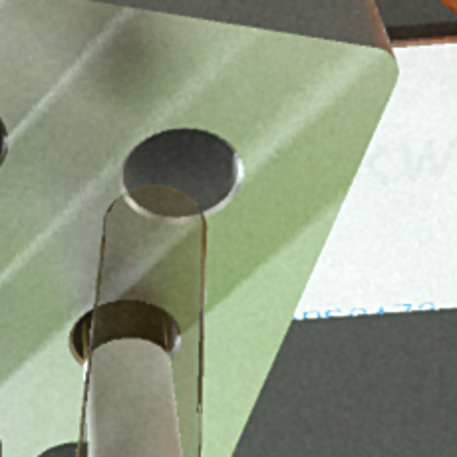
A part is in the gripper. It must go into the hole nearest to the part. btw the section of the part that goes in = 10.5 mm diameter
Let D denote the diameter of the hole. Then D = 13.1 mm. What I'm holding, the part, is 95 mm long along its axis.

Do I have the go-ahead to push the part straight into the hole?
No. Swing the part's tail end 7° to the right, pivoting on its tip. Move the part 3 mm to the right and 7 mm away from the viewer. Then push it straight in.
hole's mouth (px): (180, 176)
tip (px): (155, 221)
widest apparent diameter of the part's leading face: 93 px
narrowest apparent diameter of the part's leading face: 69 px
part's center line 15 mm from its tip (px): (147, 327)
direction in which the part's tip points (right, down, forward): [0.10, -0.62, 0.78]
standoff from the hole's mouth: 15 mm
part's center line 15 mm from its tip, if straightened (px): (168, 328)
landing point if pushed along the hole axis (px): (144, 133)
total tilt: 7°
